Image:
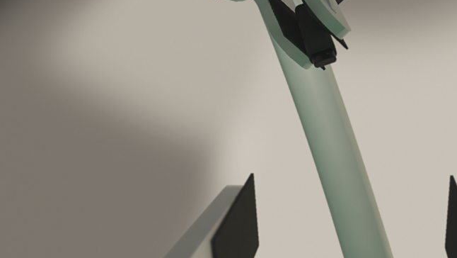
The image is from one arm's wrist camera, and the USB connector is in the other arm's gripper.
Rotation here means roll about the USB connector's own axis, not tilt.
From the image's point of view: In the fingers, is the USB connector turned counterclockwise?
no
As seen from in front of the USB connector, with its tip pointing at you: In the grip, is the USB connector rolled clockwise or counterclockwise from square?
clockwise
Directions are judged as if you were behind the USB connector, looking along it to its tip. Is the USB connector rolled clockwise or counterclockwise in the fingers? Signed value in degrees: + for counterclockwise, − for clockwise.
+26.2
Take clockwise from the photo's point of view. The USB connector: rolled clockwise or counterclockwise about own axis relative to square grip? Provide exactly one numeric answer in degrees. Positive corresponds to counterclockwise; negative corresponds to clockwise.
-26.2
